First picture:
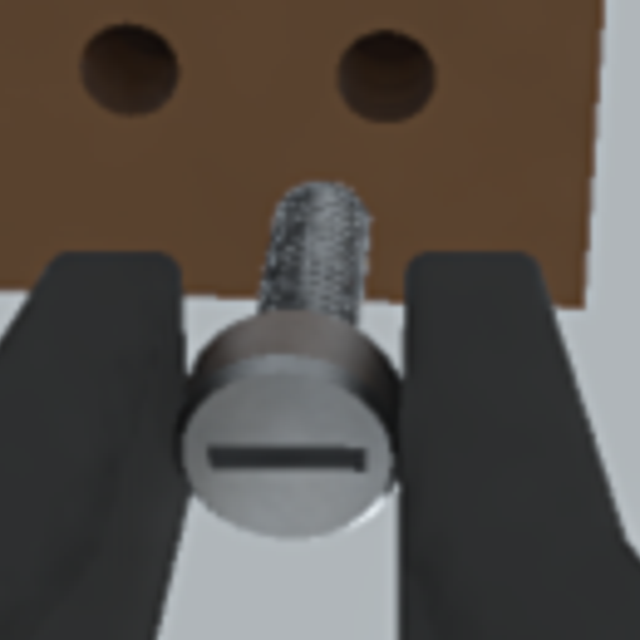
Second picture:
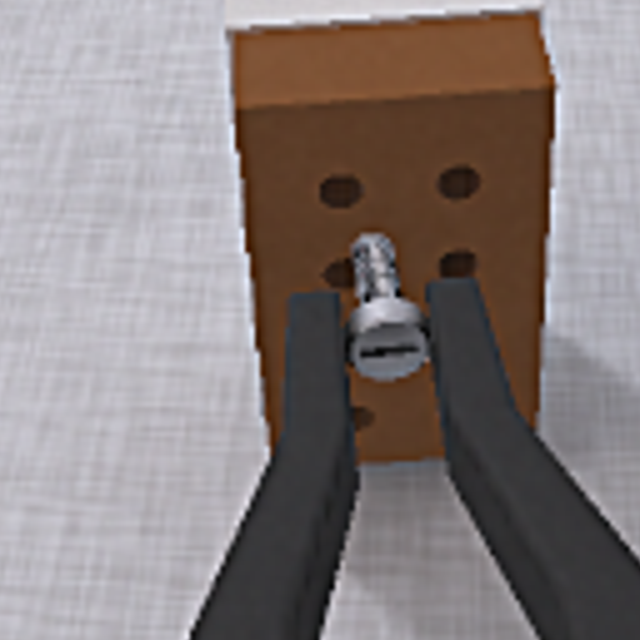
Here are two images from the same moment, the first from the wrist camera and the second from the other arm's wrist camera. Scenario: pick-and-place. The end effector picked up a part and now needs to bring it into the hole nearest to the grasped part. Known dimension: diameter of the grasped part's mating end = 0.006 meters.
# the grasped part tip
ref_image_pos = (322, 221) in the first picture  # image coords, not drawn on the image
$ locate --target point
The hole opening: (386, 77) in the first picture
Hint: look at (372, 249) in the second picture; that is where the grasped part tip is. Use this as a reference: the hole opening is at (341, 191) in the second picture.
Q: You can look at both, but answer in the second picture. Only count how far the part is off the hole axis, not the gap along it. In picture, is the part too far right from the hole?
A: Yes

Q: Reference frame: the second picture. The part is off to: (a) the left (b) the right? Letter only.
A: b

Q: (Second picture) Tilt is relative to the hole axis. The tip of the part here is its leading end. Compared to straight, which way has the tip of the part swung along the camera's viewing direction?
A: Away from the camera

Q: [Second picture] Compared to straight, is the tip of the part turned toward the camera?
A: No

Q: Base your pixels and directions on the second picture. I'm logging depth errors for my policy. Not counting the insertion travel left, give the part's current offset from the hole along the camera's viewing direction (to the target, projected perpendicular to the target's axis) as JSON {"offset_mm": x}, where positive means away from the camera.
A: {"offset_mm": -3.0}
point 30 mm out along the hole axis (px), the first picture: (372, 278)
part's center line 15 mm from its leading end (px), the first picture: (300, 368)
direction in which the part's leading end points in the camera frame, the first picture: [0.04, -0.43, 0.90]
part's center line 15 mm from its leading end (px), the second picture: (383, 316)
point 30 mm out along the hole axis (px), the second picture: (356, 334)
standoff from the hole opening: 1.65 cm
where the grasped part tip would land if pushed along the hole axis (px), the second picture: (363, 174)
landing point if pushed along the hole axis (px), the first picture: (336, 119)

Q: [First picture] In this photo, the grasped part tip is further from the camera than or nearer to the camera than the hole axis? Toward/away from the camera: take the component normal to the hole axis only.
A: further

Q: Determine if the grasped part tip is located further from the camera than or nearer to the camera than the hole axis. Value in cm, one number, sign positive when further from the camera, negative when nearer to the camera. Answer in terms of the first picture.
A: +0.35

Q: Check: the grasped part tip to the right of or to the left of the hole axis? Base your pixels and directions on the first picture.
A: left
